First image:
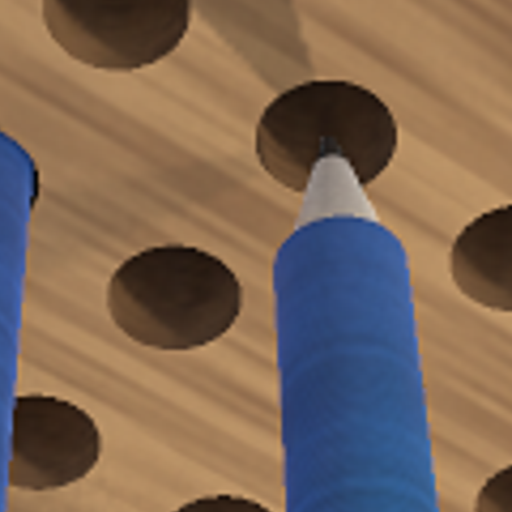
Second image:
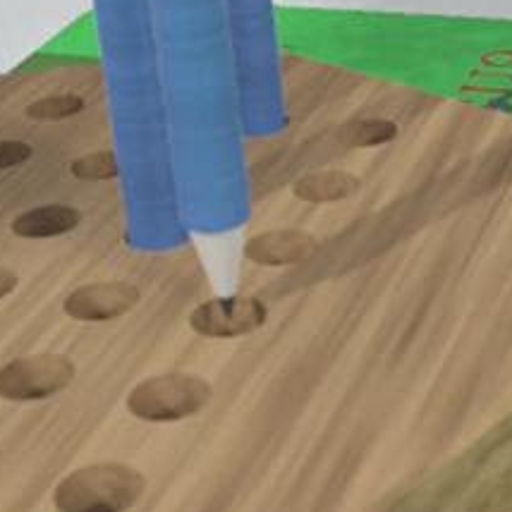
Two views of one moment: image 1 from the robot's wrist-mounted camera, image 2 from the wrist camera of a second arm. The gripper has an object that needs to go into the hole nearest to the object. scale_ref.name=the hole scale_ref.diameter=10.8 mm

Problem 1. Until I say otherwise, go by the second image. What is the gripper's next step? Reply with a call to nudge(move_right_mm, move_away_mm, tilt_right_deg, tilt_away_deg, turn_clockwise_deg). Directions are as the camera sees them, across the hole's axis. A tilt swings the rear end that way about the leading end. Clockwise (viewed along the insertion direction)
nudge(0.0, 0.2, 0, 0, 0)
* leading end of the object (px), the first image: [329, 140]
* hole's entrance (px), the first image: [325, 139]
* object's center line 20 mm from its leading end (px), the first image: [344, 309]
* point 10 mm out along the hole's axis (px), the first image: [332, 219]
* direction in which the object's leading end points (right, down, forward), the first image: [-0.04, -0.64, 0.77]
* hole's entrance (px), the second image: [228, 316]
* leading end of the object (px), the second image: [228, 316]
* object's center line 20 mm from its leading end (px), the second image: [212, 186]
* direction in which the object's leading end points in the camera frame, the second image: [0.08, 0.89, 0.44]
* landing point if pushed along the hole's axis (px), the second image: [228, 317]
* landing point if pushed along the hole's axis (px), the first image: [328, 139]
